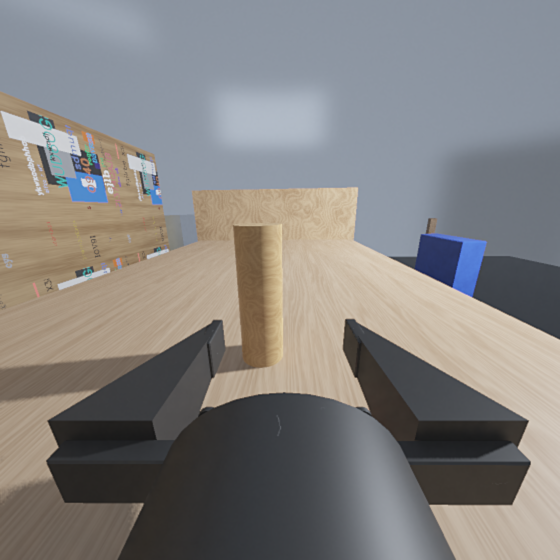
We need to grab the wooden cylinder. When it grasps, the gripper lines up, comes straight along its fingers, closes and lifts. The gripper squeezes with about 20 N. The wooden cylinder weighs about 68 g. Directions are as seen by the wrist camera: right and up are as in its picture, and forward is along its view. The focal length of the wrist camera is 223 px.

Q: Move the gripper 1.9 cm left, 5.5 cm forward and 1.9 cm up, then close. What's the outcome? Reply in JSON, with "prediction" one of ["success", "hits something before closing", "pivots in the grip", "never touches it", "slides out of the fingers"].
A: {"prediction": "success"}

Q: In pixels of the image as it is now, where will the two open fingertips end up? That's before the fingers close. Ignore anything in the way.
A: (218, 295) and (300, 294)
